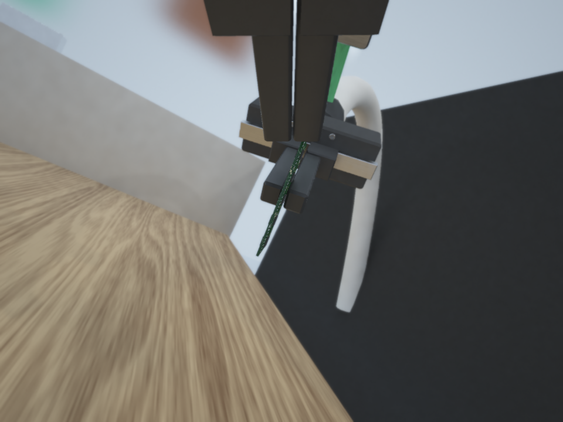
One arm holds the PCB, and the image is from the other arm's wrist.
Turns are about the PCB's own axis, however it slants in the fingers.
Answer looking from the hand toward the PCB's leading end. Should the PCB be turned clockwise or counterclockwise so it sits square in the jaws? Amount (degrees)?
Clockwise, 4°
